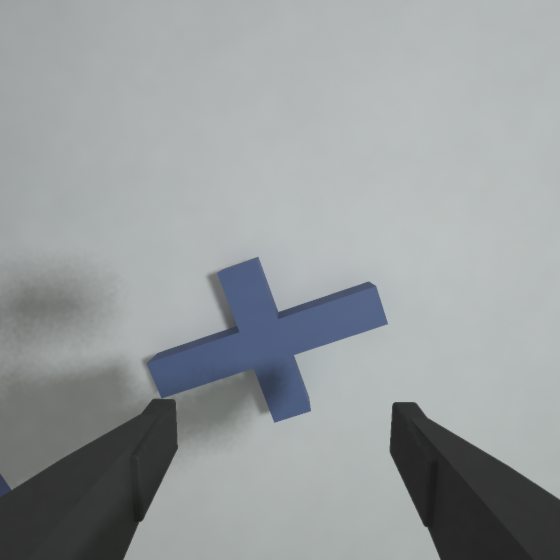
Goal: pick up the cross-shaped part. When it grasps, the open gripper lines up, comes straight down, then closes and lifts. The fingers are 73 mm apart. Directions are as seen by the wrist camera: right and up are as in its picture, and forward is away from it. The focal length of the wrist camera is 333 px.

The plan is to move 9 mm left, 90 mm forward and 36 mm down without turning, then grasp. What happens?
A finger catches its edge, and pushes it aside.
